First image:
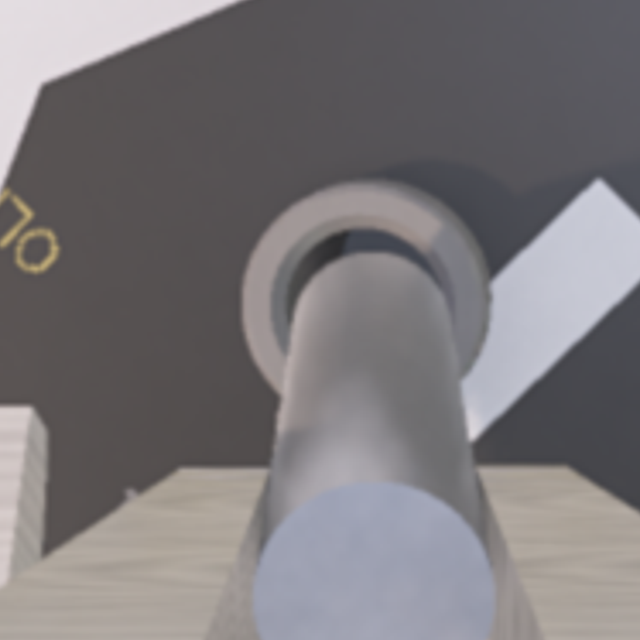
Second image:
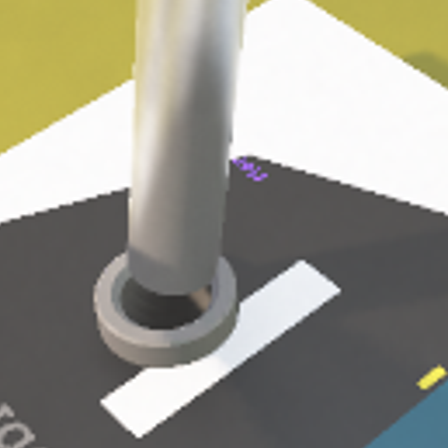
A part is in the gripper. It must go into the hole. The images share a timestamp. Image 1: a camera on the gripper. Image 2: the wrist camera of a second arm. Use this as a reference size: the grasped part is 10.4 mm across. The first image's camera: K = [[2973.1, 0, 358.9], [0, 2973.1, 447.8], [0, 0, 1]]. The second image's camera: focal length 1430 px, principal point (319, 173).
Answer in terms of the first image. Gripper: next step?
Swing the part's tail end 8° to the left, pivoting on its tip. Move the part 1.5 mm to the left and 0.7 mm toward the top of the picture. Then push it straight in.
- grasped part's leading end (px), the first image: (372, 330)
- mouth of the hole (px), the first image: (362, 308)
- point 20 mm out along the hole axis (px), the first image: (314, 350)
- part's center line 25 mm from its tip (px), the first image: (372, 403)
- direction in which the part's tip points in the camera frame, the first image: [0.00, -0.21, 0.98]
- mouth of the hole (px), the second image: (165, 289)
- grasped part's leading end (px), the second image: (173, 259)
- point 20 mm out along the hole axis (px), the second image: (147, 165)
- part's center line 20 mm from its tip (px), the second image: (182, 135)
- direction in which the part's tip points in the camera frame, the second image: [-0.12, 0.69, 0.72]
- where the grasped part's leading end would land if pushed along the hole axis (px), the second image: (177, 293)
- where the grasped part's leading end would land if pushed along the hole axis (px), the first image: (384, 319)
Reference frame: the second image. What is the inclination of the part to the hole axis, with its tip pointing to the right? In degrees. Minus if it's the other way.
-8
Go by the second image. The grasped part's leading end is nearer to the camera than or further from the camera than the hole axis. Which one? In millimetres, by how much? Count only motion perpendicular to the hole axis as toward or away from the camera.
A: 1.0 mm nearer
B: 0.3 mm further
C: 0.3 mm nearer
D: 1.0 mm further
A
